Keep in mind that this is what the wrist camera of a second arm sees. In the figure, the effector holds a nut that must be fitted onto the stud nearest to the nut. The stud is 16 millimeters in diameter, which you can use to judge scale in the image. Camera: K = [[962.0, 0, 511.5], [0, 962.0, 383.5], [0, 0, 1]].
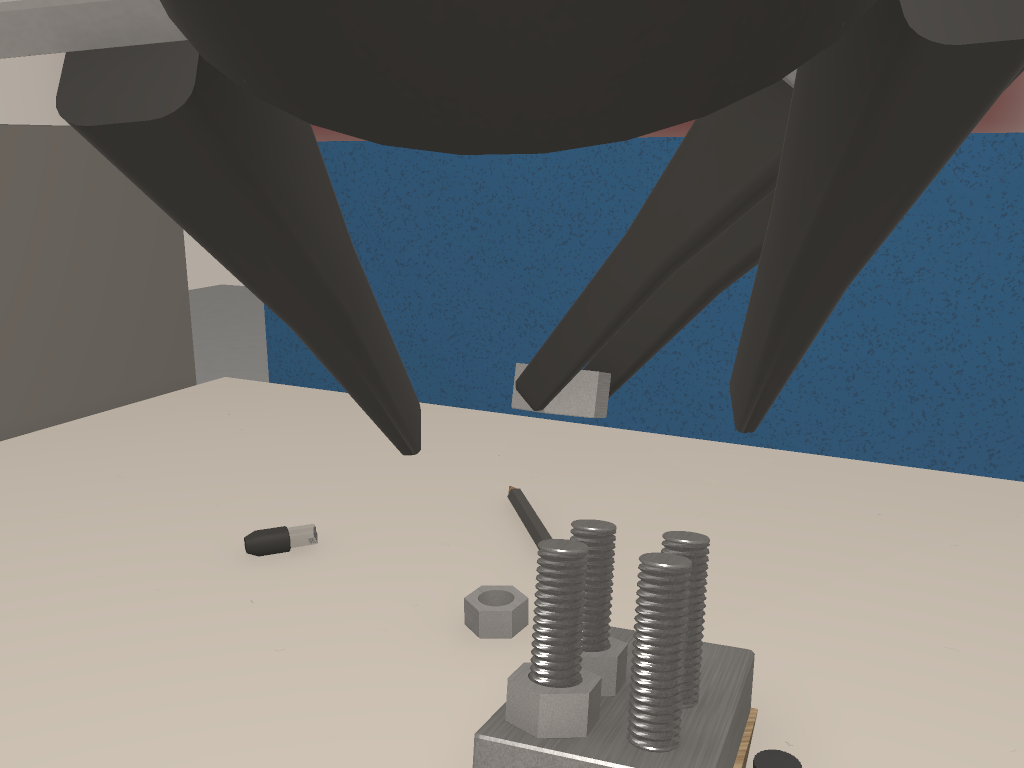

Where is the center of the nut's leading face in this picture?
(559,413)
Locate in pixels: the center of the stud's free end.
(563,544)
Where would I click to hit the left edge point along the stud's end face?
(539,542)
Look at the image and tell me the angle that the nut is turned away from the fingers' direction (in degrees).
39°
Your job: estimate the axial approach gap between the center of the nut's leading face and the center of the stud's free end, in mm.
39.8 mm
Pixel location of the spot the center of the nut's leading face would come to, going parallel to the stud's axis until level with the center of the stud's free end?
(551,543)
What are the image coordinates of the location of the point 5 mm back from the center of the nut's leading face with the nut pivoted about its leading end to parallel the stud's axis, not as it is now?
(560,396)
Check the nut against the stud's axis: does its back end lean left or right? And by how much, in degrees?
right, 3°
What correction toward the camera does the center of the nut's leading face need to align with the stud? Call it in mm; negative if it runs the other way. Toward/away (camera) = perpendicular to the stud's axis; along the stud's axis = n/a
+0.8
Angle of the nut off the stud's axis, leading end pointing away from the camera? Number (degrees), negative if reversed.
-3
